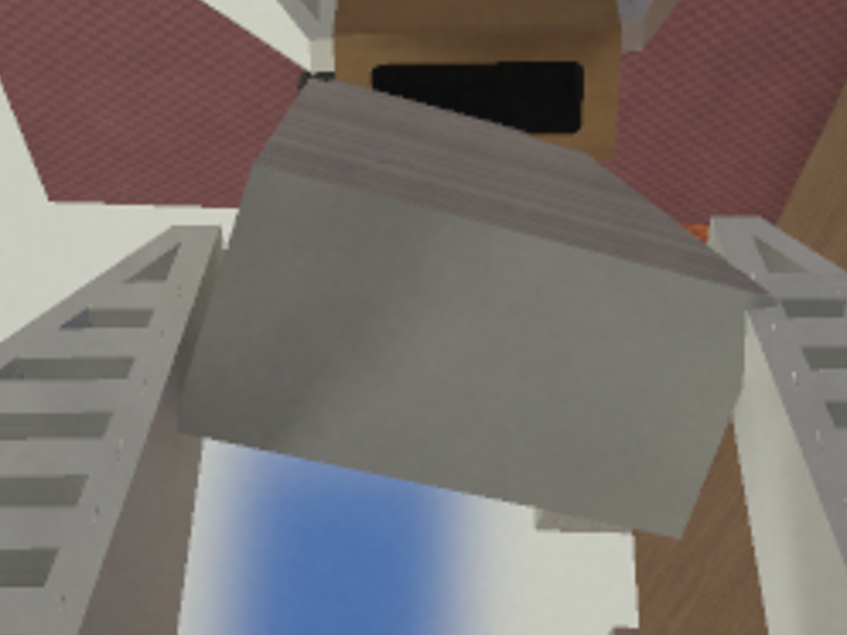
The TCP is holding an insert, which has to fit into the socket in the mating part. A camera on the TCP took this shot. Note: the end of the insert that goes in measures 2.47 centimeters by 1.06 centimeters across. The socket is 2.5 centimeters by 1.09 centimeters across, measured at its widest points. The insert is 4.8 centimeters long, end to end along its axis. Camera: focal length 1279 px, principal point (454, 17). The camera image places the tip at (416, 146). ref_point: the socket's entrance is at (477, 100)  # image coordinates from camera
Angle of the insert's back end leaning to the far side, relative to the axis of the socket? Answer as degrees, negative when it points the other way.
-18.2

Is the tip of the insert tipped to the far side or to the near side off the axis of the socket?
far side

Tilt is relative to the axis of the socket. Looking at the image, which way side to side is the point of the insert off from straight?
Left

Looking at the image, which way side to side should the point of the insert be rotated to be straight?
Right

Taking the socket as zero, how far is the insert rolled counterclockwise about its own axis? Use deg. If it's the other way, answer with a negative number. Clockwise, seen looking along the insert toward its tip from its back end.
-20.6

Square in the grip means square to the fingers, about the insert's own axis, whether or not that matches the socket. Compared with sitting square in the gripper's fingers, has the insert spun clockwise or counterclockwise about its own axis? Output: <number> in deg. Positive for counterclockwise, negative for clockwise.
-19.4

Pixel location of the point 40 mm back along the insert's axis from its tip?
(466, 316)

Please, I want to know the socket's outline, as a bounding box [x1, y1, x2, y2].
[370, 60, 585, 137]

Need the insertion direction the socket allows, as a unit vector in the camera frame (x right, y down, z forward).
[0.00, -0.54, 0.84]

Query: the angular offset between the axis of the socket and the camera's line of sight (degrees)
36.7°

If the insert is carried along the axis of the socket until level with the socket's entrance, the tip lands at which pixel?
(418, 96)

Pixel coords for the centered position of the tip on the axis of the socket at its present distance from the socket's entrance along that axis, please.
(479, 150)
